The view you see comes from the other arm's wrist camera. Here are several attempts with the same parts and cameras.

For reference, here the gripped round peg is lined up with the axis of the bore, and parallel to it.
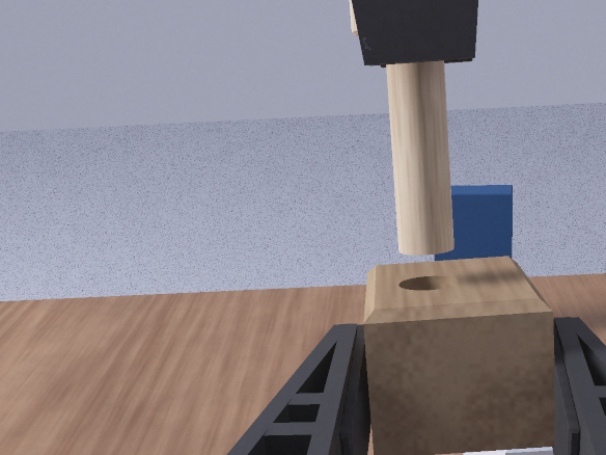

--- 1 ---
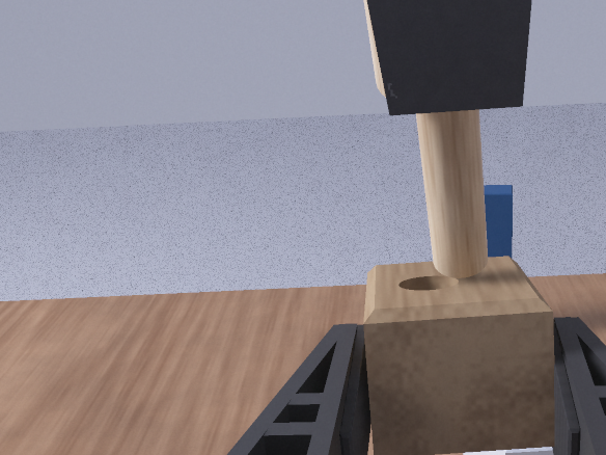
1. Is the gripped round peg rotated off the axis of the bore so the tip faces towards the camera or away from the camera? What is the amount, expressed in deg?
Away, 30°
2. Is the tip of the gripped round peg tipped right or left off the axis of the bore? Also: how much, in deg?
Right, 2°
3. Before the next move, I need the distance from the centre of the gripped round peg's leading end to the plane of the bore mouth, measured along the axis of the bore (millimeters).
3.4 mm

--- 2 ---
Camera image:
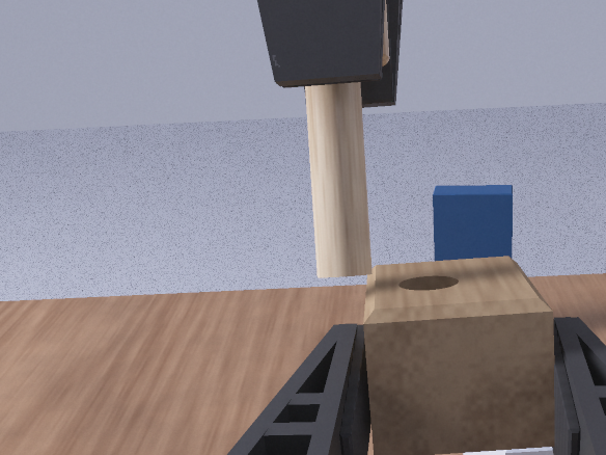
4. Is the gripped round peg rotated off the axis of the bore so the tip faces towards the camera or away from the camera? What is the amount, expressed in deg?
Towards, 10°
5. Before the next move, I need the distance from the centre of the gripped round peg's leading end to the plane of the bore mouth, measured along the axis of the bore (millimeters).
2.2 mm

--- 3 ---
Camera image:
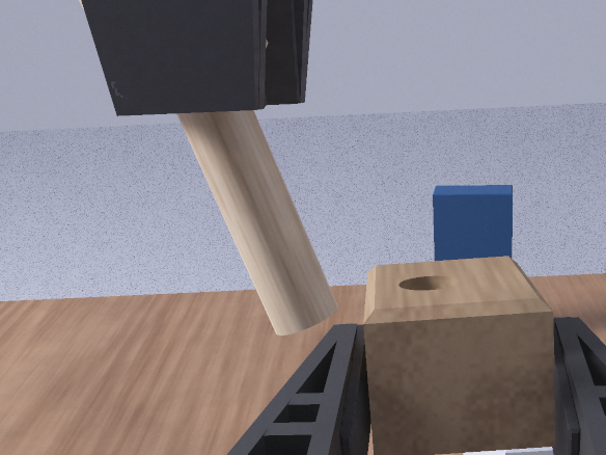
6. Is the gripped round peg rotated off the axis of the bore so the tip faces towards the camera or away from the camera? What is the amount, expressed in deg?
Away, 1°
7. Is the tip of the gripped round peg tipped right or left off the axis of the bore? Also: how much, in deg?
Right, 18°
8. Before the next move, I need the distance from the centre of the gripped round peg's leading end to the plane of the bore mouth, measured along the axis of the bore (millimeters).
2.4 mm
